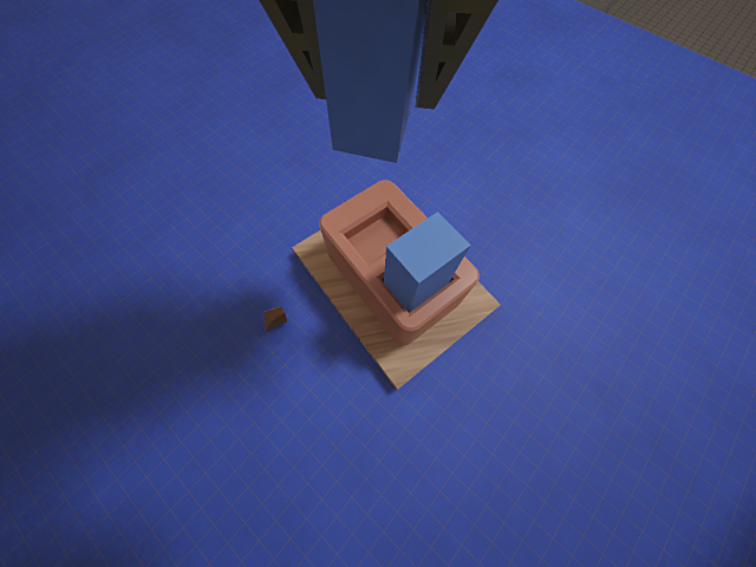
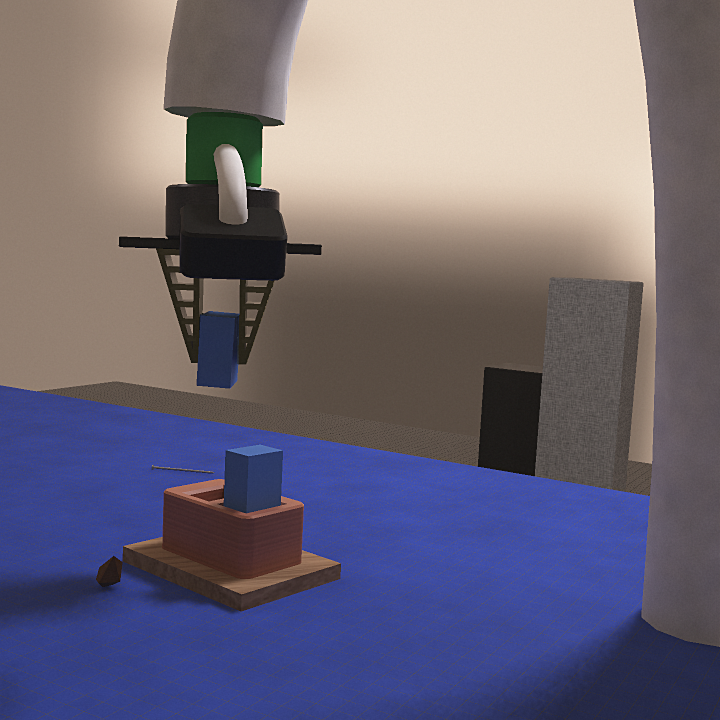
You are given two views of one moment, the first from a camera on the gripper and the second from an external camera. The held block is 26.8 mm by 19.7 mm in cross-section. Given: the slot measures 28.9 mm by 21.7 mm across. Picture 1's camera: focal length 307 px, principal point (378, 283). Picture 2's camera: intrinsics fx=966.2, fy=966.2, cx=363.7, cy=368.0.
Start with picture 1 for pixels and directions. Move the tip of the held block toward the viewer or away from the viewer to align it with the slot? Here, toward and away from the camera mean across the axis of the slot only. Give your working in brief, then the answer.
Picture 1: tip at (374, 123), slot at (378, 232)
Picture 2: tip at (217, 383), slot at (216, 492)
Let g be the gap along the axis, d the offset away from picture 1's camera, and s the offset to the right in picture 1
s ≈ -1.8 mm
In picture 1 it looks 33.6 mm out along the axis: 0.53 g + 0.85 d + 0.01 s = 33.6
In picture 2 it looks 64.2 mm out along the axis: 0.97 g + 0.25 d + 0.01 s = 64.2
Solving: g = 66.7 mm, d = -2.1 mm
Final answer: away
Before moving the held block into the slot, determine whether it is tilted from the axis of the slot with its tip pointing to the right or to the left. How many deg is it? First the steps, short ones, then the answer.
Tip at (374, 123)
30 mm back along its center line: (378, 11)
If it were straight, that would be at (374, 8)
The difference has a component of 3.8 px to the right
At about 4.49 px/mm, that's 3.8 / 4.49 = 0.8 mm
Its top leans asin(0.8 / 30) = 2° that way, so its tip points to the left
Final answer: 2 degrees left
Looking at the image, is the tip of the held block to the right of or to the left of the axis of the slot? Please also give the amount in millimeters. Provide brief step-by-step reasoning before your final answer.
Tip at (374, 123), slot at (378, 232)
Gap along the axis ≈ 66.9 mm
Pushed straight in, it lands at (374, 235)
Its miss has a component of 3.4 px to the left
Scale that way ≈ 1.94 px/mm
Offset = 3.4 / 1.94 = 1.8 mm
Final answer: 1.8 mm left
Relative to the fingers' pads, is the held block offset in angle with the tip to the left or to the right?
left
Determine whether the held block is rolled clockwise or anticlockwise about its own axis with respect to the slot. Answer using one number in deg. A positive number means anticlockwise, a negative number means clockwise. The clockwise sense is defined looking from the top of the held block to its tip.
40
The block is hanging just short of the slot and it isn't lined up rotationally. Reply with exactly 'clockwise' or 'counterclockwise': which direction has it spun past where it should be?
counterclockwise
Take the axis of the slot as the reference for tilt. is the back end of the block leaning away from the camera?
no
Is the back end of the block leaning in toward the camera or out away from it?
toward
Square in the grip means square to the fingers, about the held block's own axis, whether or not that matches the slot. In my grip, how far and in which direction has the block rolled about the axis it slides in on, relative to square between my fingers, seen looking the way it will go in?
5° clockwise
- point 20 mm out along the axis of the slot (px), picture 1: (378, 209)
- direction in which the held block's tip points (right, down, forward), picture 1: [-0.04, 0.35, 0.94]
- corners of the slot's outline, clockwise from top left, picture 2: (185, 492), (222, 485), (246, 492), (209, 500)
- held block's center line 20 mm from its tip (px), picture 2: (219, 350)
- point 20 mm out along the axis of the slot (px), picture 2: (217, 460)
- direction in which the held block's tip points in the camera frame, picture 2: [-0.09, 0.98, 0.15]
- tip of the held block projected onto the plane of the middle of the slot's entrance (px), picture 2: (213, 493)
